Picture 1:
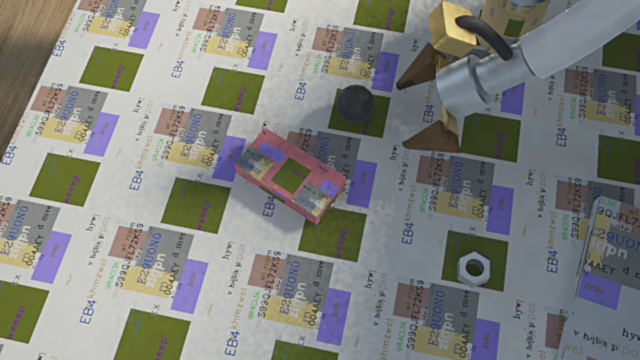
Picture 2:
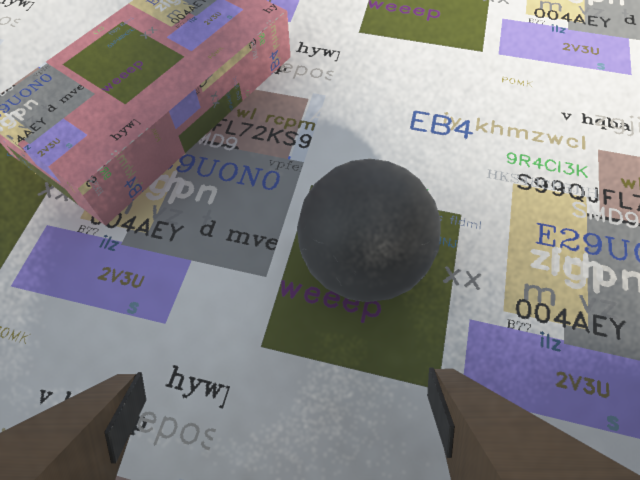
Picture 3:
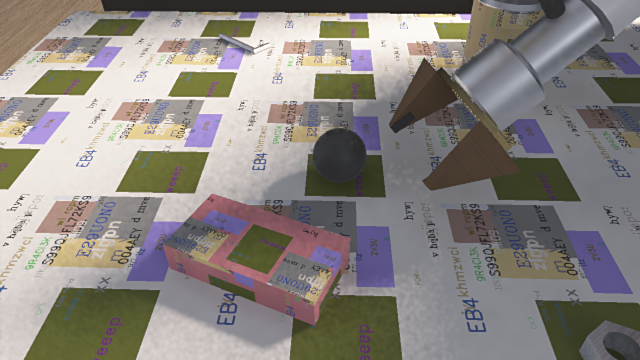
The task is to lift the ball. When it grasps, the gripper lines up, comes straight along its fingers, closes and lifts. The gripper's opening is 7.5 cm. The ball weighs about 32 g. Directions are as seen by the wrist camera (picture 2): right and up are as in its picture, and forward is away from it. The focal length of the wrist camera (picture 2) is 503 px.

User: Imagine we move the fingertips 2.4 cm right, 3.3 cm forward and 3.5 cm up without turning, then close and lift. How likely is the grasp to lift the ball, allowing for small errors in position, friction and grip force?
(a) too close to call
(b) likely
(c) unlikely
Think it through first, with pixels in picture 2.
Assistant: Open fingertips: (251, 250) and (478, 246)
Their height above the table: 2.1 cm
Way in: clear.
The fingers overlap it by 2.1 cm from their tips.
Width at the pads: 4.5 cm
Once gripped, the pads press on it about 10° from head-on.
Weight: about 32 g
Center of mass: (368, 230)
The pads can hold that.
Answer: b

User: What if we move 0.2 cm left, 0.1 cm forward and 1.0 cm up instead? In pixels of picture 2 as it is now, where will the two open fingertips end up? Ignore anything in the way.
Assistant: (139, 345) and (421, 341)

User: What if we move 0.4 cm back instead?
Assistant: (139, 390) and (430, 385)

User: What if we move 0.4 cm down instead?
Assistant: (144, 401) and (427, 397)
